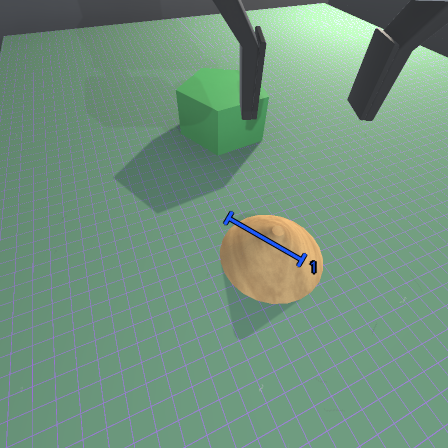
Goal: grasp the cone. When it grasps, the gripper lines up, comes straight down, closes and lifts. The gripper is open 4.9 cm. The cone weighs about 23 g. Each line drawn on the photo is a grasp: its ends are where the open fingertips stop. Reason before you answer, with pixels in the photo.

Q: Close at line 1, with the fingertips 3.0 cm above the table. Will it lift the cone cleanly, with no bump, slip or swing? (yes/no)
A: Open fingertips: (228, 218) and (301, 260)
Way in: clear.
Between the pads: nothing. They close 0.3 cm short of it.
Answer: no
